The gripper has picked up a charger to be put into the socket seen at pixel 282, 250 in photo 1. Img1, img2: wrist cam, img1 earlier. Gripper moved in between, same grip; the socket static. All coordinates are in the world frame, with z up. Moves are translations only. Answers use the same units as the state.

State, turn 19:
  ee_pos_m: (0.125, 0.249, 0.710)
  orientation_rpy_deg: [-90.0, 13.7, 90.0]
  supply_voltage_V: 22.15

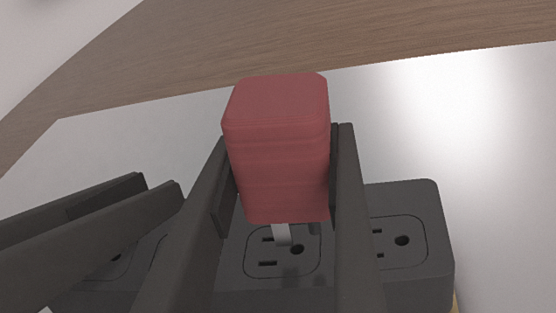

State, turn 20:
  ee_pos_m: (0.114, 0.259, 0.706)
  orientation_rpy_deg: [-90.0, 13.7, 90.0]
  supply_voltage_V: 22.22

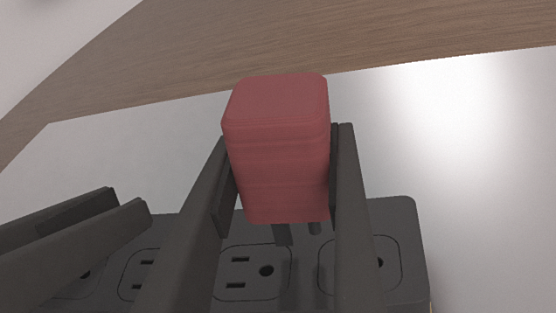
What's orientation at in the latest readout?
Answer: [-90.0, 13.7, 90.0]
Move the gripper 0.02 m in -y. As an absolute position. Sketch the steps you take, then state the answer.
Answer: Now at (0.114, 0.259, 0.706)
Move by (0.000, -0.020, 0.000)
x: 0.114 + 0.000 = 0.114
y: 0.259 - 0.020 = 0.239
z: 0.706 + 0.000 = 0.706
So: (0.114, 0.239, 0.706)
